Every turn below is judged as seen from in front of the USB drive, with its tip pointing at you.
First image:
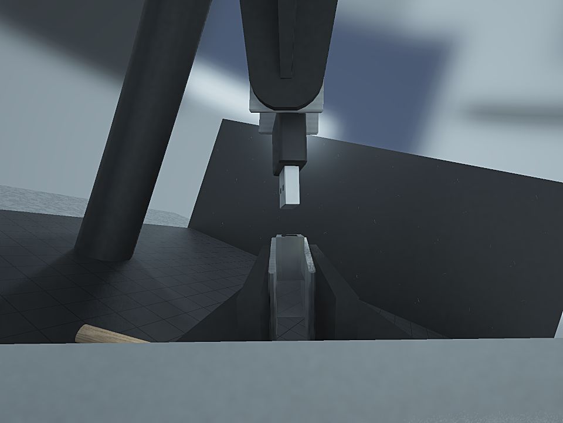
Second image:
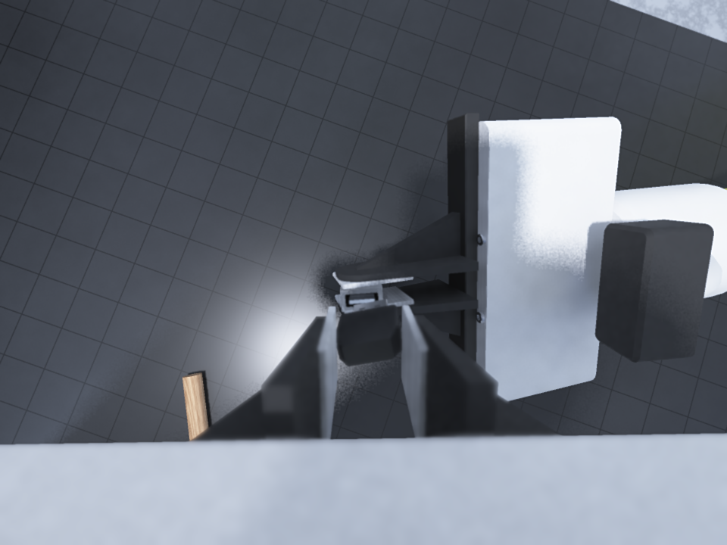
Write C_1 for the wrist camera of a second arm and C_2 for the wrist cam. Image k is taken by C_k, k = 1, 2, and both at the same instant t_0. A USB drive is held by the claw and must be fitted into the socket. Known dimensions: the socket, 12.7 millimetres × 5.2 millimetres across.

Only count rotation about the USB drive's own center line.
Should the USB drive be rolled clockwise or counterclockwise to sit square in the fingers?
counterclockwise
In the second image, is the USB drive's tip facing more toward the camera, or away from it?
away
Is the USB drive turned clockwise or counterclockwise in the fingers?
clockwise
